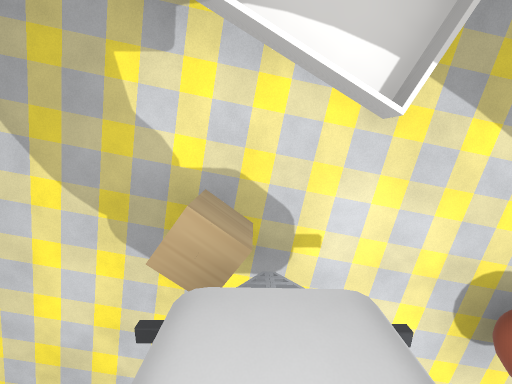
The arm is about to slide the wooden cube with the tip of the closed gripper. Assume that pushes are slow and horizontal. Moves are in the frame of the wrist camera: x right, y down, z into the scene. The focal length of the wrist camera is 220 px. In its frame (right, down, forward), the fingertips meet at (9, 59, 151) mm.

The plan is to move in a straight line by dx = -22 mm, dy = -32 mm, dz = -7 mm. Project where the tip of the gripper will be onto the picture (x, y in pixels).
(235, 232)

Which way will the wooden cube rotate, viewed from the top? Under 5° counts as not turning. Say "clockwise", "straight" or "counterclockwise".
counterclockwise

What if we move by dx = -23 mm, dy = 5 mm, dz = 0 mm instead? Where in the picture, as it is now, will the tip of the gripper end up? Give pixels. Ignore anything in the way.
(235, 285)
